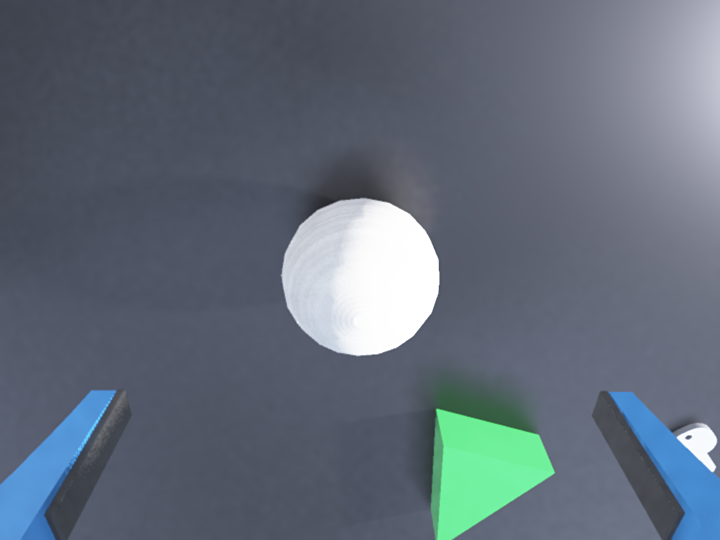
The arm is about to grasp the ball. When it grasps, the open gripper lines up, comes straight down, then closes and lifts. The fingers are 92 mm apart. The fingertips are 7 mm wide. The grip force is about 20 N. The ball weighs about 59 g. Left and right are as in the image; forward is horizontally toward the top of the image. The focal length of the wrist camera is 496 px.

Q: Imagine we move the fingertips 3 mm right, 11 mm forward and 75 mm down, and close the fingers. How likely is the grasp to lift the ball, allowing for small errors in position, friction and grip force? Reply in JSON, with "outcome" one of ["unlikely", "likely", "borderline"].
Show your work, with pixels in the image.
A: Open fingertips: [221, 204] and [511, 207]
Their height above the table: 41 mm
Way in: clear.
Between the pads: nothing. They close 4 mm to the side of it.
Answer: {"outcome": "unlikely"}
